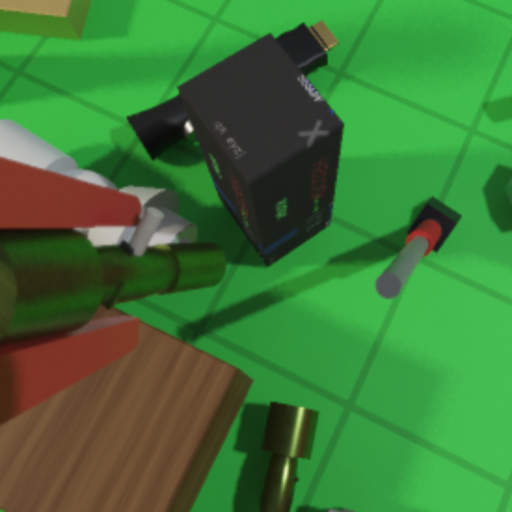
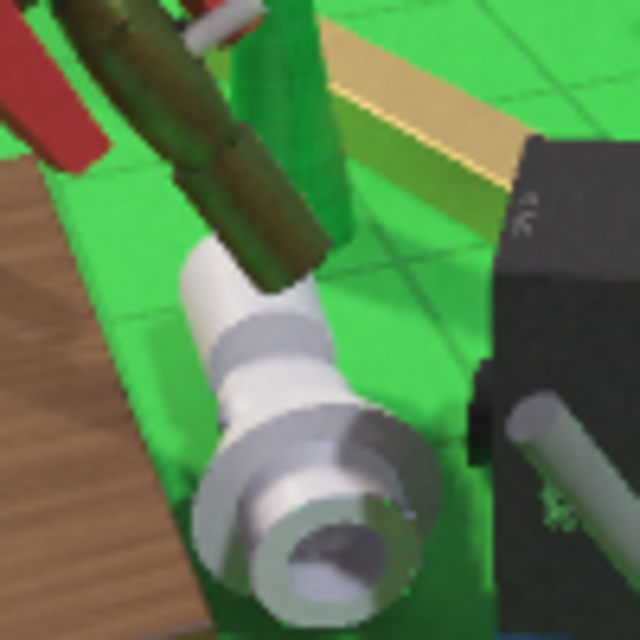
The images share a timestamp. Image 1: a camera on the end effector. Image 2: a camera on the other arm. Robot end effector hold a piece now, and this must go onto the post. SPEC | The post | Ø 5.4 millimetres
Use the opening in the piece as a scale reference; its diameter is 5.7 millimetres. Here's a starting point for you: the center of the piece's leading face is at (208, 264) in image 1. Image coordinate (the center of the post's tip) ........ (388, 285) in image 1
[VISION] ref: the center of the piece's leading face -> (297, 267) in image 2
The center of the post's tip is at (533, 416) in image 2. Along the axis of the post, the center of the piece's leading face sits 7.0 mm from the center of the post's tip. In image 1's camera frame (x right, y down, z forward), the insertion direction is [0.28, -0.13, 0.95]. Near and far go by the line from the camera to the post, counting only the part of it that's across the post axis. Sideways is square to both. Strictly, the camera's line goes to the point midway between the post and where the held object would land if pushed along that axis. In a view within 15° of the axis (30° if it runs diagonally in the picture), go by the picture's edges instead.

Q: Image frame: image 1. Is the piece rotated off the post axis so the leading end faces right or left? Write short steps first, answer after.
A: Leading end at (208, 264)
30 mm back along its center line: (97, 275)
If it were straight, that would be at (120, 298)
The difference has a component of 24.0 px left
At about 5.39 px/mm, that's 24.0 / 5.39 = 4.5 mm
Its tail end leans asin(4.5 / 30) = 9° that way, so its leading end points right
Answer: Right
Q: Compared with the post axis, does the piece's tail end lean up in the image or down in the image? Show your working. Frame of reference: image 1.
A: Leading end at (208, 264)
30 mm back along its center line: (97, 275)
If it were straight, that would be at (120, 298)
The difference has a component of 20.6 px up in the image
At about 6.15 px/mm, that's 20.6 / 6.15 = 3.3 mm
Its tail end leans asin(3.3 / 30) = 6° that way, so its leading end points down in the image
Answer: Up
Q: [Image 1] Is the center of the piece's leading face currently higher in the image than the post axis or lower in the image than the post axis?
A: Higher
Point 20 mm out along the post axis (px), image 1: (368, 311)
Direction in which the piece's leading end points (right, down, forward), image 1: [0.42, -0.01, 0.91]
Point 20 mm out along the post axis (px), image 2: (409, 261)
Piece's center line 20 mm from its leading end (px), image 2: (179, 110)
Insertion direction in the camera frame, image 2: [0.53, 0.64, 0.56]
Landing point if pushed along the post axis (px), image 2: (335, 313)
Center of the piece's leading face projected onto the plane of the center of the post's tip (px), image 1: (222, 258)
